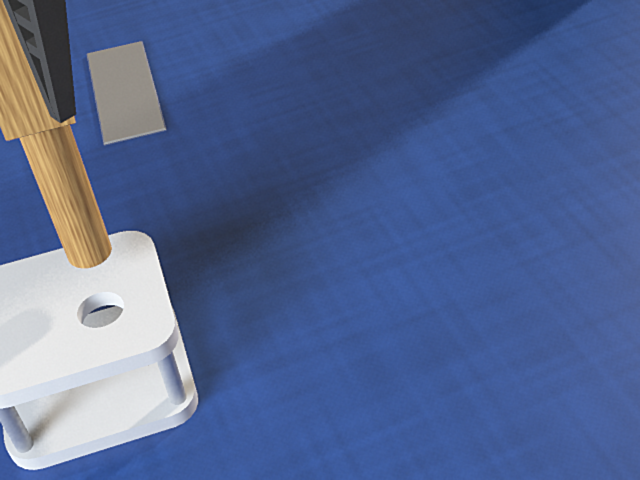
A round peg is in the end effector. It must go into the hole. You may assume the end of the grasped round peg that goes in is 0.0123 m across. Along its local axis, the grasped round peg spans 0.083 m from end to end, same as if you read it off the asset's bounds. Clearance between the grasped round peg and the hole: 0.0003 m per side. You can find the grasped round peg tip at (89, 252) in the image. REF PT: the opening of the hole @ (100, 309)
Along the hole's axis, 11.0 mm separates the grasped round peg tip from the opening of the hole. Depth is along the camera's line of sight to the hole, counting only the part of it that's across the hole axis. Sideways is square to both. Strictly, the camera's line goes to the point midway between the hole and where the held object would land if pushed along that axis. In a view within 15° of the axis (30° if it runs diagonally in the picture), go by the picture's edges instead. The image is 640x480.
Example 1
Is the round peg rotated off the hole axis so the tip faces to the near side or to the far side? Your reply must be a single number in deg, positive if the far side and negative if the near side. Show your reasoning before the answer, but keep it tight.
If it were straight, the round peg would be seen about 48° from end-on
It's seen about 48° from end-on
Its upper end leans 48 - 48 = 0°
=> 0
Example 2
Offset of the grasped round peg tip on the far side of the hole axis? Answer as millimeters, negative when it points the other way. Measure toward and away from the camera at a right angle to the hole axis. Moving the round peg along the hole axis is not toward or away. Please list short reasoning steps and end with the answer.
Tip at (89, 252), hole at (100, 309)
Gap along the axis ≈ 11.0 mm
Pushed straight in, it lands at (99, 278)
Its miss has a component of 29.0 px to the far side
Scale that way ≈ 2.53 px/mm
Offset = 29.0 / 2.53 = 11.5 mm
=> +11.5
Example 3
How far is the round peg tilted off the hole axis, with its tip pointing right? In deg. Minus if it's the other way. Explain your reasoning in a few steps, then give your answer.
Tip at (89, 252)
50 mm back along its center line: (35, 106)
If it were straight, that would be at (35, 106)
The difference has a component of 0.0 px left
At about 4.31 px/mm, that's 0.0 / 4.31 = 0.0 mm
Its upper end leans asin(0.0 / 50) = 0° that way
=> 0
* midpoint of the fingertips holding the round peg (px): (34, 95)
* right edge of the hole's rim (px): (122, 301)
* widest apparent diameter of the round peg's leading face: 46 px
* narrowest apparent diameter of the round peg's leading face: 30 px
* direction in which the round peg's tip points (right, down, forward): [0.09, 0.70, 0.71]
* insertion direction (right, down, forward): [0.09, 0.70, 0.71]
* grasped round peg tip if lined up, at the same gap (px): (90, 282)
